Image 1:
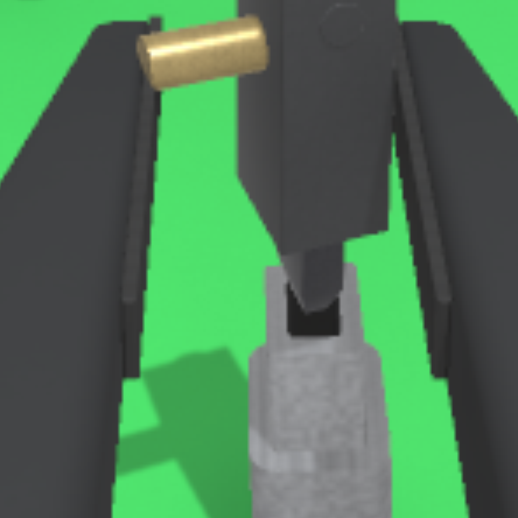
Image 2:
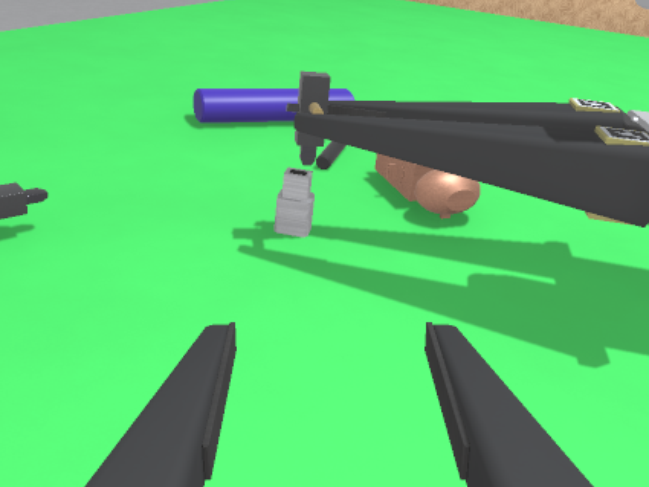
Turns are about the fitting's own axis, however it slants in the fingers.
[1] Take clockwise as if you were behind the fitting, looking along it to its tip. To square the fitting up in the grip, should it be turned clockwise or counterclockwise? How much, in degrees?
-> clockwise, 19°
